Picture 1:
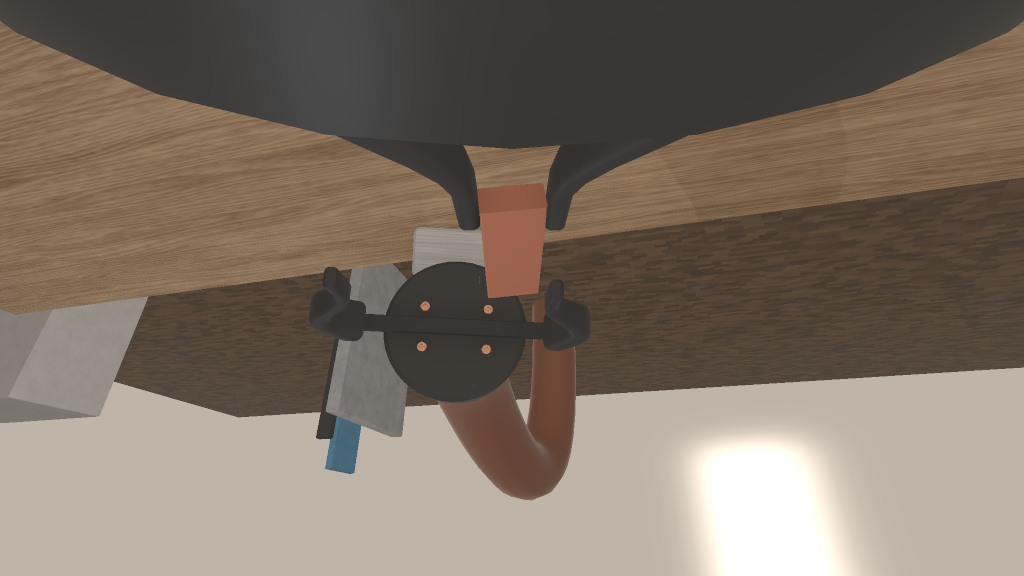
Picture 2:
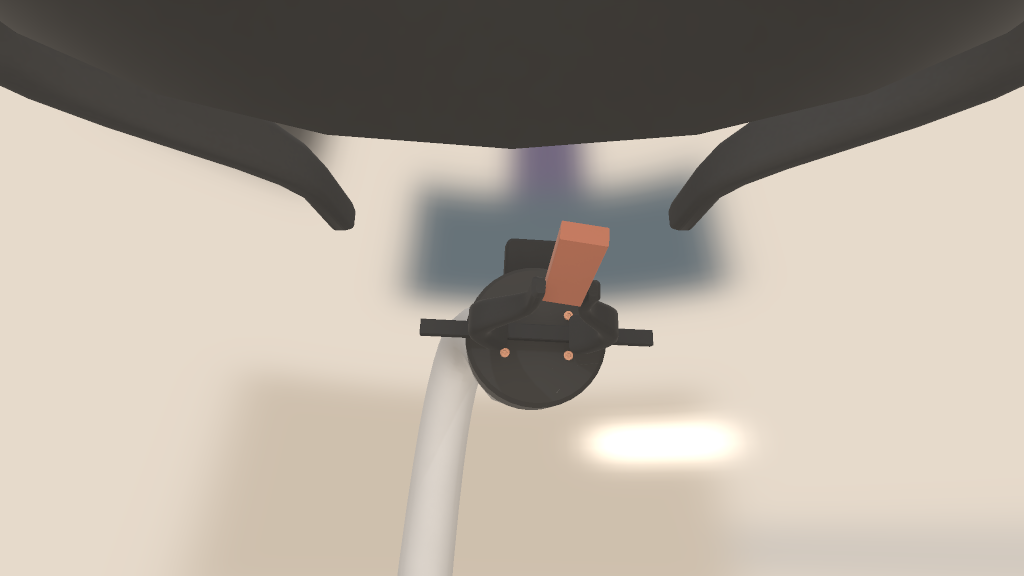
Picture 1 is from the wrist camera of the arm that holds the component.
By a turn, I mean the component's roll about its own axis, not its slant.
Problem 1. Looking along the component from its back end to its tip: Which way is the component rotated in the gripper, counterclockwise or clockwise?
Counterclockwise

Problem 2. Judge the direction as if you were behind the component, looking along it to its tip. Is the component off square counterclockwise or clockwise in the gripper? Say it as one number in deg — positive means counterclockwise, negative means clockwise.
7

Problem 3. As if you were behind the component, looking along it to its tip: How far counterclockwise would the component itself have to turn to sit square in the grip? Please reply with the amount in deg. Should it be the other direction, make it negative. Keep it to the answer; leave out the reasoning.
-7
